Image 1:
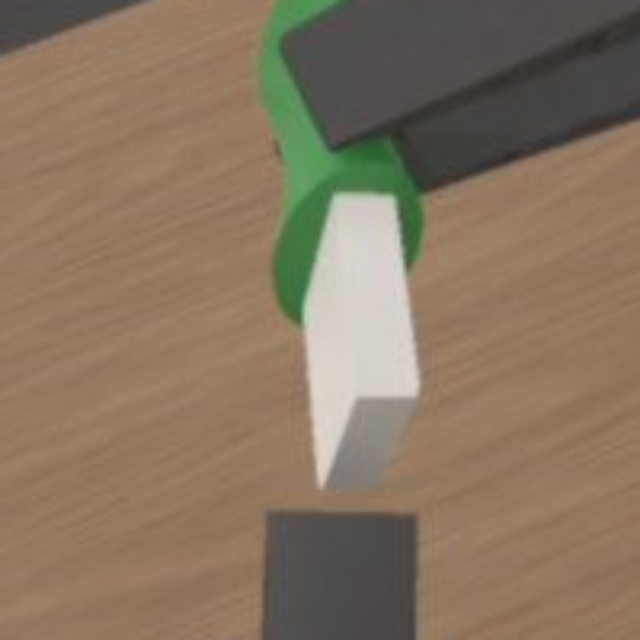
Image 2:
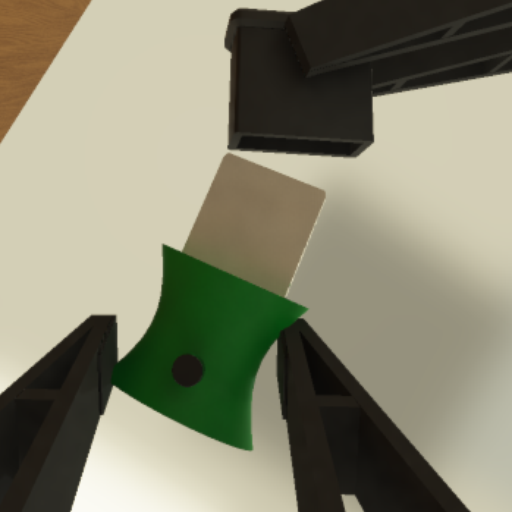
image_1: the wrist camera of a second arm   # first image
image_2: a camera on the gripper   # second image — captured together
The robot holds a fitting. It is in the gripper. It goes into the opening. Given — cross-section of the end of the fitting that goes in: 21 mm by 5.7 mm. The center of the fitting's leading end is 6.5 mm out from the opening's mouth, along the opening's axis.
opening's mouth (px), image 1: (349, 515)
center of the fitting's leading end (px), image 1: (366, 446)
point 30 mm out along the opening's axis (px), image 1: (359, 187)
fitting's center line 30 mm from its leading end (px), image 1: (338, 185)
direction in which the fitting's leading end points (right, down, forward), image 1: [0.11, 0.85, -0.51]
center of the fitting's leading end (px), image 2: (276, 174)
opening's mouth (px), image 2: (298, 145)
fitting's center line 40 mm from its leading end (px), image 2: (193, 368)
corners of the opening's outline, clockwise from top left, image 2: (242, 135), (363, 143), (350, 155), (236, 148)
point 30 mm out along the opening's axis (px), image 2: (298, 298)
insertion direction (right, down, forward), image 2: [0.04, -0.96, 0.27]
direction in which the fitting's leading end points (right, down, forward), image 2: [0.40, -0.90, 0.15]
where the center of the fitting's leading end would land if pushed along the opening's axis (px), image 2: (276, 142)
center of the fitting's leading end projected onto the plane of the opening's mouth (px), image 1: (364, 516)

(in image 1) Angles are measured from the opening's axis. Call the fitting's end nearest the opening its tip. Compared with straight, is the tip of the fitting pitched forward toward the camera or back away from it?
The tip is pitched forward toward the camera.

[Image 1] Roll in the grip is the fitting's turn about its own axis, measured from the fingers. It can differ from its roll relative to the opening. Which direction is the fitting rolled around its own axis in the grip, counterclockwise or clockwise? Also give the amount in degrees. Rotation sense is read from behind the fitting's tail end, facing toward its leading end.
counterclockwise, 8°

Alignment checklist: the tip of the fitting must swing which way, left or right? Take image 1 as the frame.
left

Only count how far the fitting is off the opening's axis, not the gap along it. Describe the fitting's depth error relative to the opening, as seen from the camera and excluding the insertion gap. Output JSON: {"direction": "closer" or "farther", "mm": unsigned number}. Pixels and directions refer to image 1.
{"direction": "farther", "mm": 4.5}

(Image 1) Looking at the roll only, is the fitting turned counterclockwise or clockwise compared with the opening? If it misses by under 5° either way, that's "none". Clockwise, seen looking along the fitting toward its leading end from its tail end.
counterclockwise

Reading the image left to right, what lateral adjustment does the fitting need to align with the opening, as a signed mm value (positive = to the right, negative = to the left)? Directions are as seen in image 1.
-1.4 mm

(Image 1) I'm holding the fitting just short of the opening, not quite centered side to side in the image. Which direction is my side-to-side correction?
Leftward.
